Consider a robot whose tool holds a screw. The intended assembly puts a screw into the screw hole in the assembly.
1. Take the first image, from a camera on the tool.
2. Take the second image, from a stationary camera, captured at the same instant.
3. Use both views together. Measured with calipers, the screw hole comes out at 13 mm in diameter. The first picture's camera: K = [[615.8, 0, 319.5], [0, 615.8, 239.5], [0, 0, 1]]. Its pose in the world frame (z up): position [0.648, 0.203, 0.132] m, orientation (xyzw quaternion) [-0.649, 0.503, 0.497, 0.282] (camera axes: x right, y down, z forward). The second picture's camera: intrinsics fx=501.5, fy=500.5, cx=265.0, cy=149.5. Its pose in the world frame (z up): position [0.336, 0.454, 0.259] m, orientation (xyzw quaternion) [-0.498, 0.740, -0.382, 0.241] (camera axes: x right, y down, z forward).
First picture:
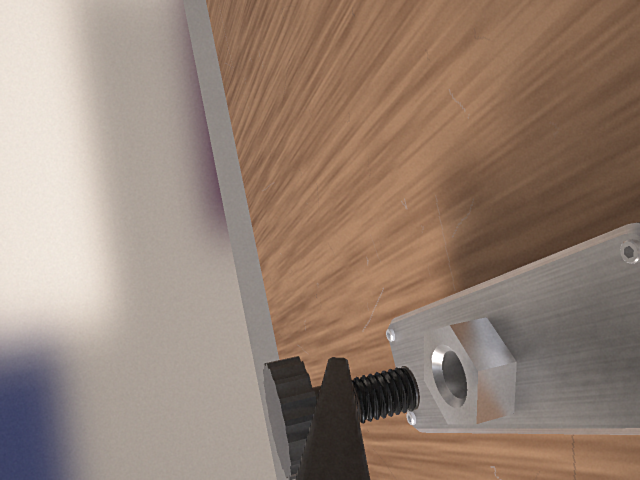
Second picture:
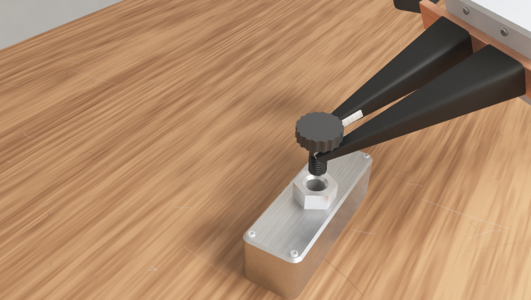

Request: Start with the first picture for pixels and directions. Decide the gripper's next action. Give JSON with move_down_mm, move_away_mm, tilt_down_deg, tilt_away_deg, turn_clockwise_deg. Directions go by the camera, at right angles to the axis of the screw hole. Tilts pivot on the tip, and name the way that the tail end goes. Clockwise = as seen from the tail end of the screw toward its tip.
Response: {"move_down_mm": -0.5, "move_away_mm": -0.7, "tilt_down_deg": 0, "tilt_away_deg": -6, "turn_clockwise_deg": 0}
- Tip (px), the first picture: (411, 387)
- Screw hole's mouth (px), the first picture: (448, 376)
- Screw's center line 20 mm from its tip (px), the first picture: (338, 405)
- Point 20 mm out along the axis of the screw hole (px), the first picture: (382, 392)
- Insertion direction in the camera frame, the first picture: [0.93, -0.13, 0.35]
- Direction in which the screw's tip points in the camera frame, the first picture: [0.96, -0.17, 0.24]
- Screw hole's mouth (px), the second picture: (315, 182)
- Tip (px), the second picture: (317, 170)
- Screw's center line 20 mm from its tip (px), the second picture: (318, 146)
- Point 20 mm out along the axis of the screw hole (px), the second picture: (318, 158)
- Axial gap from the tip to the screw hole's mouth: 11.4 mm
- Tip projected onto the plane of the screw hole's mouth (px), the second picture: (315, 183)
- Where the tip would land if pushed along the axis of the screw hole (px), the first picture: (448, 378)
